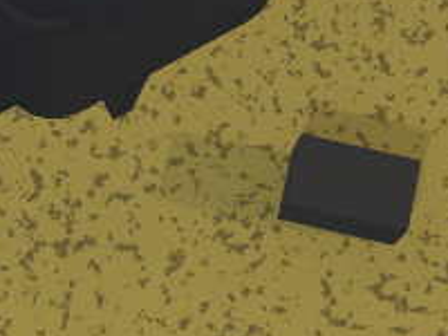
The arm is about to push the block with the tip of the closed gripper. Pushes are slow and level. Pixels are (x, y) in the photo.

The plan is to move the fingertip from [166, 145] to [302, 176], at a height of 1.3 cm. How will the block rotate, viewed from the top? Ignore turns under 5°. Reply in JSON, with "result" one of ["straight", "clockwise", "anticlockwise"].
{"result": "straight"}
